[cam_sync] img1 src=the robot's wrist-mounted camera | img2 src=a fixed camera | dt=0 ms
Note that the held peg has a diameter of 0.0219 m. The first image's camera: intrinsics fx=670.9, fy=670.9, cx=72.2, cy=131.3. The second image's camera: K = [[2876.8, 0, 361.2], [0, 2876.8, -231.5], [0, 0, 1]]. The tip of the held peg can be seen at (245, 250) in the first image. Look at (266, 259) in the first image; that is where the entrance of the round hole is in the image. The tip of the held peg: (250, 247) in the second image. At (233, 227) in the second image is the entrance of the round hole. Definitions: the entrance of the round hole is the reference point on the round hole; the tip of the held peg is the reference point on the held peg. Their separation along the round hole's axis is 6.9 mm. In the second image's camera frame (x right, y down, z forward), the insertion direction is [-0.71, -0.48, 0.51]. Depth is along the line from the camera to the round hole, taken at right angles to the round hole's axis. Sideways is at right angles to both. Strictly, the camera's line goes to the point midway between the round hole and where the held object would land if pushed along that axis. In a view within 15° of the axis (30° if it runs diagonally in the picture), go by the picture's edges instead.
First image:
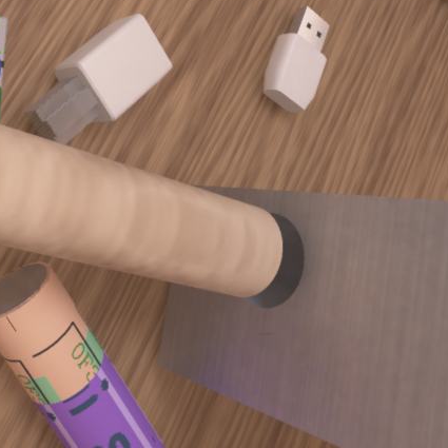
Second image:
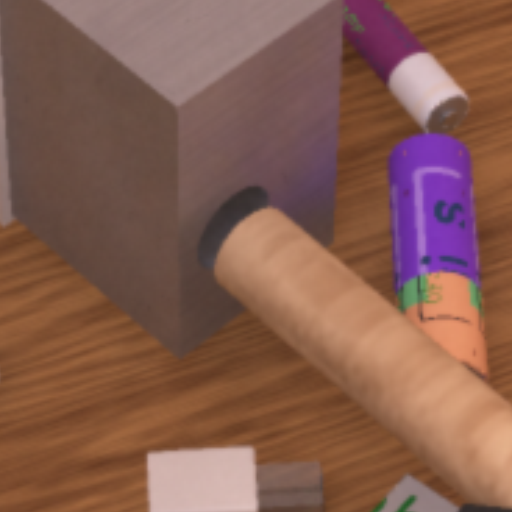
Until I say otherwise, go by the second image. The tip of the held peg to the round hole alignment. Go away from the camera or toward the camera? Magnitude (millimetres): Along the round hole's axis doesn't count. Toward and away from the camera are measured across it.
0.3 mm away
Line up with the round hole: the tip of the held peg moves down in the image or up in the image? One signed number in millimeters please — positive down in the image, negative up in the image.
-1.1
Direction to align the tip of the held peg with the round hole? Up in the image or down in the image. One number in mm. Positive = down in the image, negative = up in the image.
-1.1
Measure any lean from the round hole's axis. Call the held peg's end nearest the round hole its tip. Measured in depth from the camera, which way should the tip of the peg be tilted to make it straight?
Toward the camera
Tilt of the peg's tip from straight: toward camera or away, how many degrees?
Away, 3°
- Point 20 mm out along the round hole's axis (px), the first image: (204, 247)
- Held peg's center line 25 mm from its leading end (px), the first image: (167, 230)
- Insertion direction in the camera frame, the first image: [0.85, 0.23, 0.48]
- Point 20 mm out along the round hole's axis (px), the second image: (292, 276)
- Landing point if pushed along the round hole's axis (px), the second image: (229, 230)
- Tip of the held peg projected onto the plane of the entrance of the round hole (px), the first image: (265, 255)
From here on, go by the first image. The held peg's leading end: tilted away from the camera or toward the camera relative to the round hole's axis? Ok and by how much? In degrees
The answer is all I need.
2 degrees away
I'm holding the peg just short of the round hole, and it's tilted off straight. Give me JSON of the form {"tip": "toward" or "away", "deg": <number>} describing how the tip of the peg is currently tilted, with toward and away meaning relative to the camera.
{"tip": "away", "deg": 2}
